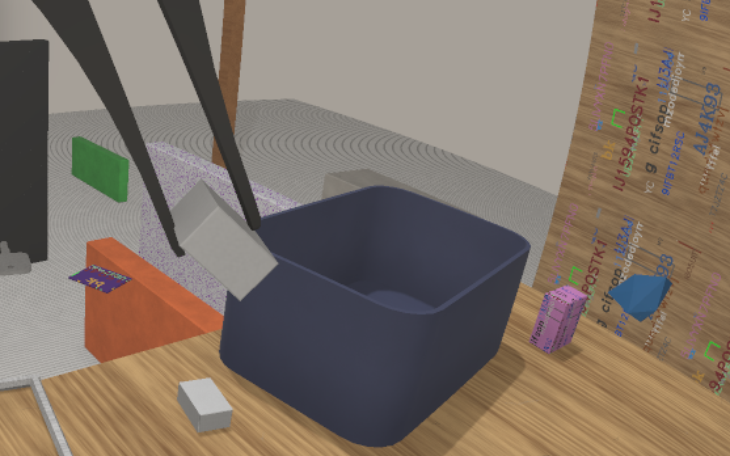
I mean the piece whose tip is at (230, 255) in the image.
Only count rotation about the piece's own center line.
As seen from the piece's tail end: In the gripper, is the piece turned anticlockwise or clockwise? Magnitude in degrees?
Clockwise, 26.8°
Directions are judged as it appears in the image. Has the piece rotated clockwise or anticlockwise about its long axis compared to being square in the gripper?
Anticlockwise
